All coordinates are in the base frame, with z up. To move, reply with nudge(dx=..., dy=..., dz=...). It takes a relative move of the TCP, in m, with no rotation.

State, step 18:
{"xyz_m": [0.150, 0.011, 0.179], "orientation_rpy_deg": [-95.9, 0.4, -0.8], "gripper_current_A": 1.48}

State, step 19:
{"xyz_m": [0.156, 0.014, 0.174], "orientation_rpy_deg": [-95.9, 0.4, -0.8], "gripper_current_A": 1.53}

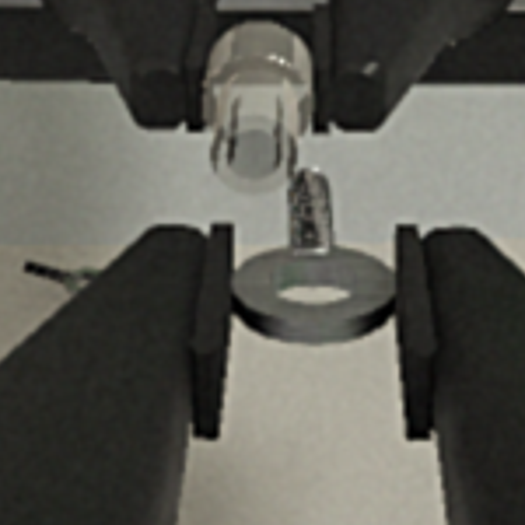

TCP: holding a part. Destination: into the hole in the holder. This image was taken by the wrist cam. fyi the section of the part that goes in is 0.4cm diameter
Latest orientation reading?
[-95.9, 0.4, -0.8]

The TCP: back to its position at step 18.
nudge(dx=-0.006, dy=-0.003, dz=0.005)
